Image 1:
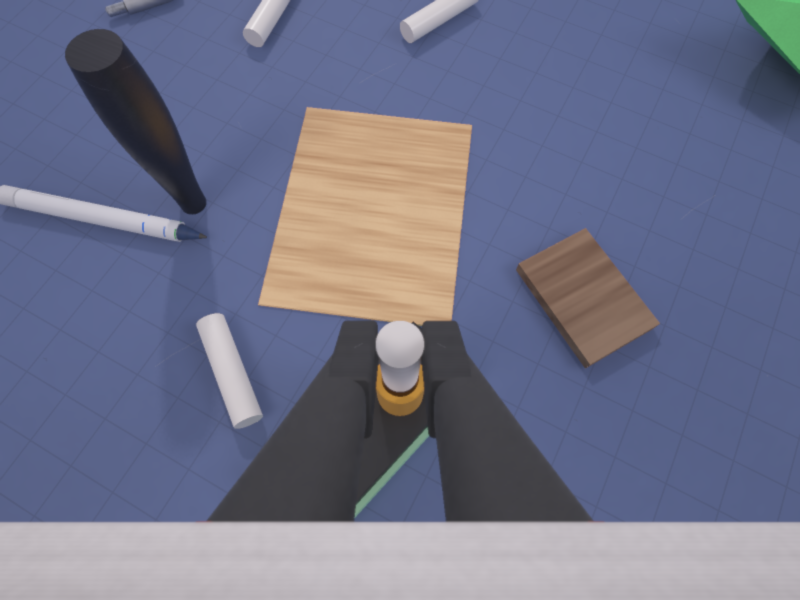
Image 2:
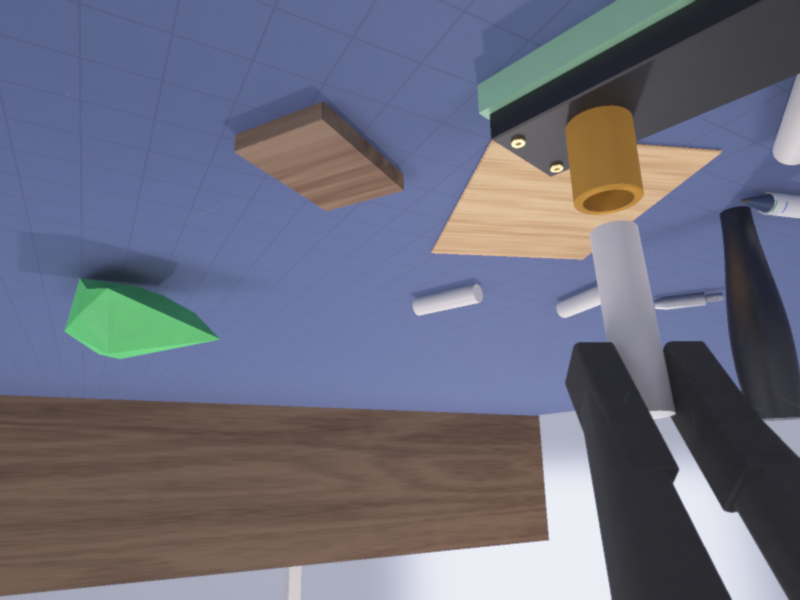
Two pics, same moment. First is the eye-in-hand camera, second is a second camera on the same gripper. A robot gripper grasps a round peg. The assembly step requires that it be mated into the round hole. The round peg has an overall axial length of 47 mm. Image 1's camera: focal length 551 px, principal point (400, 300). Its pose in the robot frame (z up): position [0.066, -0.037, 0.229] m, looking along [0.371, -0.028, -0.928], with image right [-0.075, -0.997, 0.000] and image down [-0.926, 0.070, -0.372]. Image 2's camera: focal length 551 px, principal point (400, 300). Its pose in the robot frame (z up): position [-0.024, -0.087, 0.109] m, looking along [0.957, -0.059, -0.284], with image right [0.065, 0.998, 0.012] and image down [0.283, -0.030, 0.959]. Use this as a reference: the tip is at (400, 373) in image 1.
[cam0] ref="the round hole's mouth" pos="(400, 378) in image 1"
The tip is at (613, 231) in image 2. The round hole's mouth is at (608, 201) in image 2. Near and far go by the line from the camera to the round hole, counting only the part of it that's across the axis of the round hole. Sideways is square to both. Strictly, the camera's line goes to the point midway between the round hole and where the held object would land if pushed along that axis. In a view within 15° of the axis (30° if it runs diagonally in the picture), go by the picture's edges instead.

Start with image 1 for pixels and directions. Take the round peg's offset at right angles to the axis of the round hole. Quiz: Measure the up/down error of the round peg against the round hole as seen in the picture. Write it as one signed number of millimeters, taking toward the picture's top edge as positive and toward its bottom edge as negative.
-0.7 mm
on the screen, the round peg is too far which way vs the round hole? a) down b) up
a
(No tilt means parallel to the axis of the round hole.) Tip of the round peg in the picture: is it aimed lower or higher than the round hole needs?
higher
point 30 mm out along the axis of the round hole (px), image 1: (400, 353)
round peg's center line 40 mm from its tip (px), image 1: (399, 350)
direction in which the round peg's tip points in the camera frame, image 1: [0.00, 0.28, 0.96]
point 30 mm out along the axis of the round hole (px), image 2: (622, 310)
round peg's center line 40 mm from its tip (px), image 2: (641, 383)
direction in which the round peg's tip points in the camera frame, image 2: [-0.01, -0.93, 0.38]
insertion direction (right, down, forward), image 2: [-0.01, -0.96, 0.28]
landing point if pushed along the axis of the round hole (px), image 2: (609, 199)
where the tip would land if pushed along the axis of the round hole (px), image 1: (400, 380)
